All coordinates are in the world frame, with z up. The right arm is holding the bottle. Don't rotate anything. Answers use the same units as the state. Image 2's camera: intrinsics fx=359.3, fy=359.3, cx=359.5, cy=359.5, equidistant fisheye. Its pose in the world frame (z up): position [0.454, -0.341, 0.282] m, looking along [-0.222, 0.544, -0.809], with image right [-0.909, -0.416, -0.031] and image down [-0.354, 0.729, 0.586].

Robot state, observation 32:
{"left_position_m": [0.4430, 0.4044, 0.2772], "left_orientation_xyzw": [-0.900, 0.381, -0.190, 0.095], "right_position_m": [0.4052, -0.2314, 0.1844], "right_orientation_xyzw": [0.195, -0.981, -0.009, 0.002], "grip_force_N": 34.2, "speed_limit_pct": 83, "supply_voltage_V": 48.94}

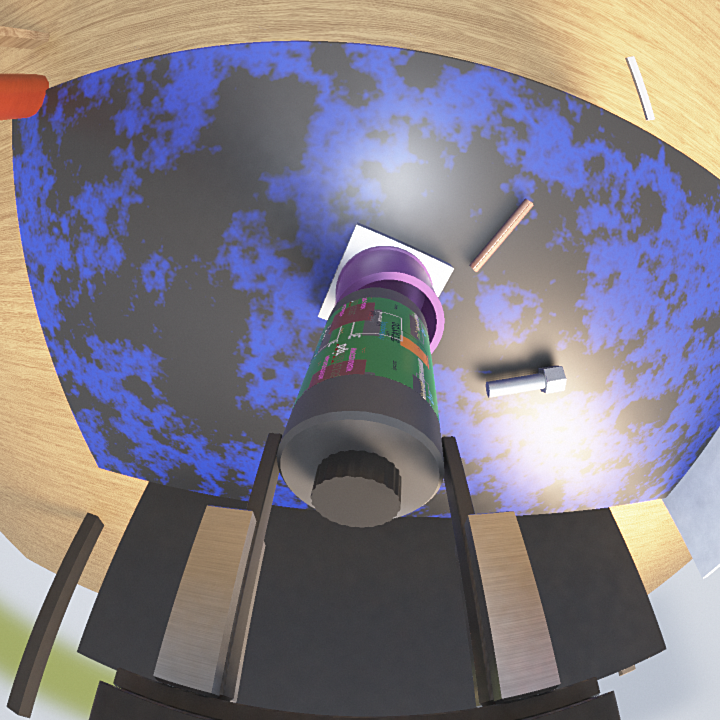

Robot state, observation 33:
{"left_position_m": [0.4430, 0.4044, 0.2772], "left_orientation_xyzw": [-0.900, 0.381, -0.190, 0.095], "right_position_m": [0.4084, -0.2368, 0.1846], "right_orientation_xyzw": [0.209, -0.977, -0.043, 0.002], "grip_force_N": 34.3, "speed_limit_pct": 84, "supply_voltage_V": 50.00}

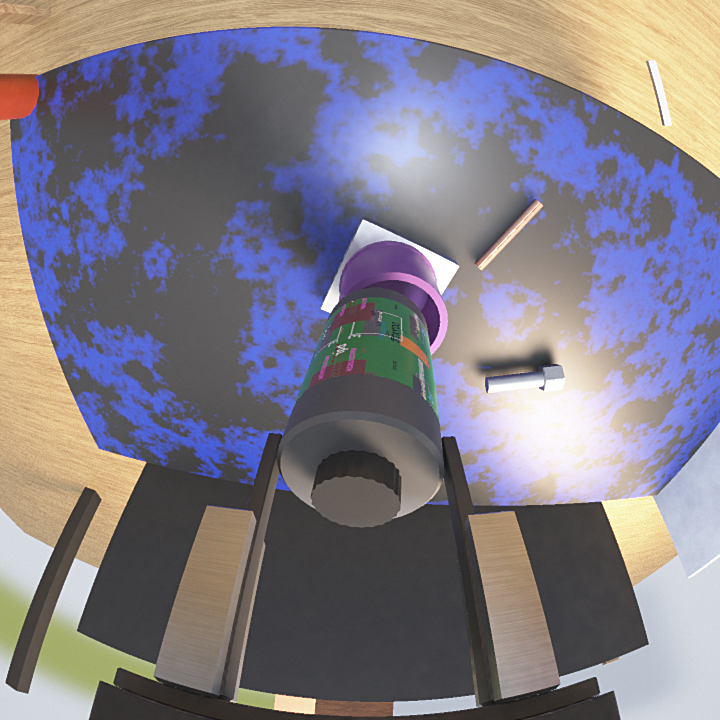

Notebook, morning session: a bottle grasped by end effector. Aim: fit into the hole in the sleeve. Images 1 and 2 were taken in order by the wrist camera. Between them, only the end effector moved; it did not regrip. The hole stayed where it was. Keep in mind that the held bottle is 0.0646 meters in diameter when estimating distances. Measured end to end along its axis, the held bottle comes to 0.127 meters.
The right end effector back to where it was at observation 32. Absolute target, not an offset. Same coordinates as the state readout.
[0.4052, -0.2314, 0.1844]
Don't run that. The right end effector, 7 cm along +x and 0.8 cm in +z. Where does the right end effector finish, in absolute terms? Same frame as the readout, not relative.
[0.4784, -0.2368, 0.1926]
